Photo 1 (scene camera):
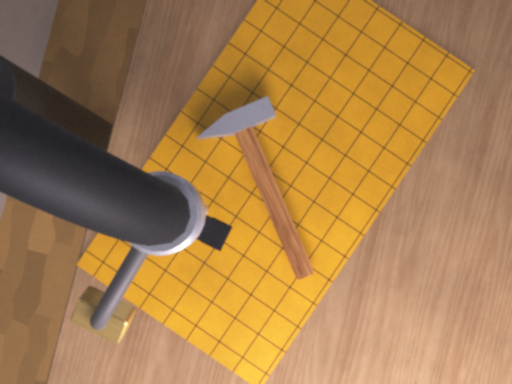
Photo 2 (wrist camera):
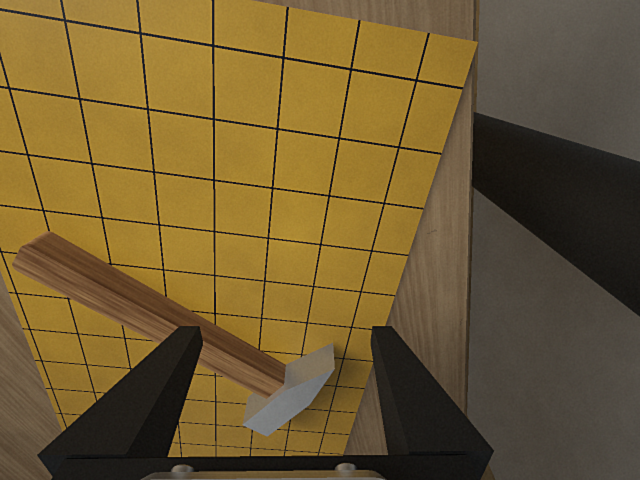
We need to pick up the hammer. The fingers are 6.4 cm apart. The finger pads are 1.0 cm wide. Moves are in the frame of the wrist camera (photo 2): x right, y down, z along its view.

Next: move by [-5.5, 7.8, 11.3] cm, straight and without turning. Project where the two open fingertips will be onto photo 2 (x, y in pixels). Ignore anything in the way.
[183, 396] and [271, 395]

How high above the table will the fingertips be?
0.4 cm

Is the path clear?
No

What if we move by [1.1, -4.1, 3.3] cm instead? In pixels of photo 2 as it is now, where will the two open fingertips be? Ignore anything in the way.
[249, 227] and [382, 228]

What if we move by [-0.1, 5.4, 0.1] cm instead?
[199, 475] and [367, 474]

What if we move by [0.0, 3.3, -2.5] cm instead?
[170, 471] and [384, 469]
